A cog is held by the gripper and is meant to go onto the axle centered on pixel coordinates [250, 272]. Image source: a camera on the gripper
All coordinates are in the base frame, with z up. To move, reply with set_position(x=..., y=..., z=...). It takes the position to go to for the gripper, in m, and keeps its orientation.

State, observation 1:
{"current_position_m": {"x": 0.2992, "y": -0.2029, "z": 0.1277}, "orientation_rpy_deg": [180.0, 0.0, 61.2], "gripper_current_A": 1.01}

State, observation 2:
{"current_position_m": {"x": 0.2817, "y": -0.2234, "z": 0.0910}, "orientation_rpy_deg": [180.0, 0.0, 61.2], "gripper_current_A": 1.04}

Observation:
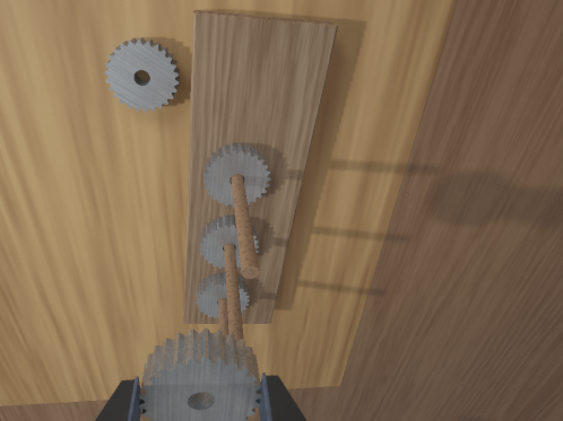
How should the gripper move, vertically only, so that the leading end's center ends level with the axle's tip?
set_position(x=0.2817, y=-0.2234, z=0.0721)
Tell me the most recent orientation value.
[180.0, 0.0, 61.2]
